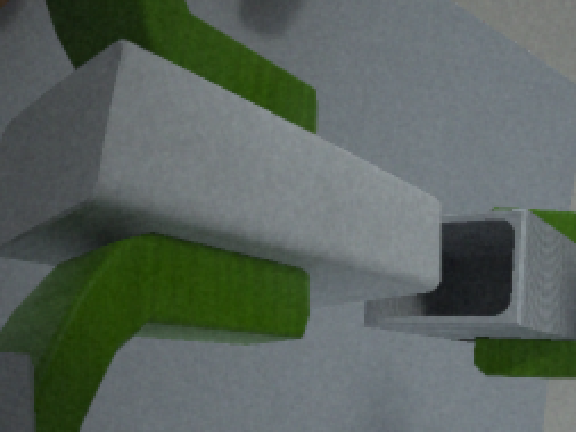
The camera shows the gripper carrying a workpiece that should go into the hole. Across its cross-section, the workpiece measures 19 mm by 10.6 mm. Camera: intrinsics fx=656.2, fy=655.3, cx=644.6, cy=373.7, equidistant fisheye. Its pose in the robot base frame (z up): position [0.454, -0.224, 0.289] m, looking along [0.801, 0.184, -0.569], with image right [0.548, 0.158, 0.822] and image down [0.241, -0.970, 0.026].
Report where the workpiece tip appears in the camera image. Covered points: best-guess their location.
x=369, y=254

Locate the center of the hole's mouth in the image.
x=438, y=268

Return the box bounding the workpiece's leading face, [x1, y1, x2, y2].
[306, 194, 442, 310]

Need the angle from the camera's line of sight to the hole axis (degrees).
30.5°

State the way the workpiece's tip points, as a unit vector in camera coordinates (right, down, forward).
[0.20, 0.02, 0.98]

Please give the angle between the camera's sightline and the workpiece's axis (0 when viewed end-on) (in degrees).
37.6°

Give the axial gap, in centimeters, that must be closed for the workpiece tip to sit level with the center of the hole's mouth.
1.03 cm

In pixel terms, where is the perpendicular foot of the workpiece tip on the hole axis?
x=394, y=253

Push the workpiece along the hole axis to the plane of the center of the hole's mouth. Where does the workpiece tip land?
x=415, y=268

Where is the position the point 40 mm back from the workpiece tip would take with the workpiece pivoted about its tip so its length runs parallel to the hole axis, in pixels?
x=57, y=157

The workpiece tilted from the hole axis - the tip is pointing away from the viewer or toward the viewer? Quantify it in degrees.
toward, 1.0°

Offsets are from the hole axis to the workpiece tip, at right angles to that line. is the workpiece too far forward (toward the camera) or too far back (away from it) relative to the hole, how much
too far back, 3.3 mm

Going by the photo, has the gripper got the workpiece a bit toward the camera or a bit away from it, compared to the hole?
A bit away from the camera, 3.3 mm.

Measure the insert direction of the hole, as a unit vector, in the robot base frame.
[0.89, 0.19, -0.41]

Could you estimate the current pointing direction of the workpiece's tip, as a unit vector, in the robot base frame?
[0.90, 0.19, -0.39]

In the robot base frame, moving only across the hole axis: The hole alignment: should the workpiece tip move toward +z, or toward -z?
+z

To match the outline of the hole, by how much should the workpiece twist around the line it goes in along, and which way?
Clockwise, 5.0°.

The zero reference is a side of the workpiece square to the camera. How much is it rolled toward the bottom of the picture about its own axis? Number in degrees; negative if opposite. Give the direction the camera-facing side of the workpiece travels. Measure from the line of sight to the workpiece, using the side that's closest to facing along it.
-21.9

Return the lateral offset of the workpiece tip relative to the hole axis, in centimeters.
0.34 cm
